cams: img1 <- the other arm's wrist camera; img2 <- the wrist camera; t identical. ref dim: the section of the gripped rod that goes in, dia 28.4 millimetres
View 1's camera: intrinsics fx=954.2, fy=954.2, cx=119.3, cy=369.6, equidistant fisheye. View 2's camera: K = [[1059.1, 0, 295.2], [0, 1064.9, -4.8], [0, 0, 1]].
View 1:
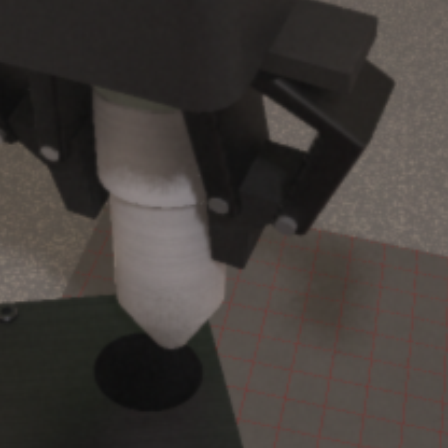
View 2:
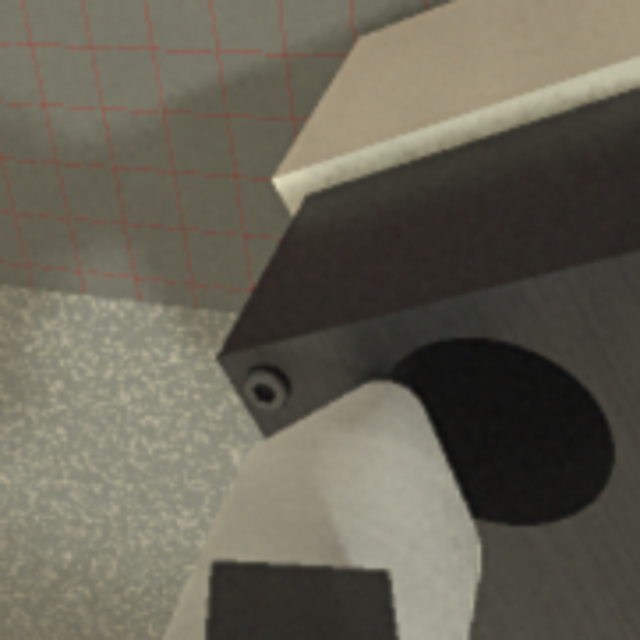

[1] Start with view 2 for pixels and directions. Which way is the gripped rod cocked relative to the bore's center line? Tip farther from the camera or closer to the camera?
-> Closer
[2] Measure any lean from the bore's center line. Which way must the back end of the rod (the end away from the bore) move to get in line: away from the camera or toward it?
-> Toward it
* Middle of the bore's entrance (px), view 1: (148, 370)
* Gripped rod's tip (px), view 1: (171, 337)
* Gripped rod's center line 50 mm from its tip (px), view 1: (168, 183)
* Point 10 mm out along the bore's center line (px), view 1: (149, 343)
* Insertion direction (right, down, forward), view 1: [-0.01, 0.69, 0.73]
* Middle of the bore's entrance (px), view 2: (492, 434)
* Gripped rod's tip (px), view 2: (389, 408)
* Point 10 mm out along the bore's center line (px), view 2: (479, 499)
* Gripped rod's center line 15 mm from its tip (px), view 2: (358, 511)
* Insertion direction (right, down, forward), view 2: [0.31, -0.37, 0.88]
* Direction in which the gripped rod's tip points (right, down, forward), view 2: [0.31, -0.43, 0.84]
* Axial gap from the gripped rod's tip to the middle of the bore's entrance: 1.6 mm
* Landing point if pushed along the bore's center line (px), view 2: (392, 399)
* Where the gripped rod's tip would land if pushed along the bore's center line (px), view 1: (171, 341)
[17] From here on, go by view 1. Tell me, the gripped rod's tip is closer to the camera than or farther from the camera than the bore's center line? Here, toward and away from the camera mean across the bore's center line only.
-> Farther
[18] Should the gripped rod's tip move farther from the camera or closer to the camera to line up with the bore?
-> Closer
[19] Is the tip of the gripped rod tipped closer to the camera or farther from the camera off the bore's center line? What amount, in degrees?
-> Closer, 2 degrees
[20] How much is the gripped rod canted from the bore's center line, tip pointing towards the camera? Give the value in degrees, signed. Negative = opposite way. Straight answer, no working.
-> 2
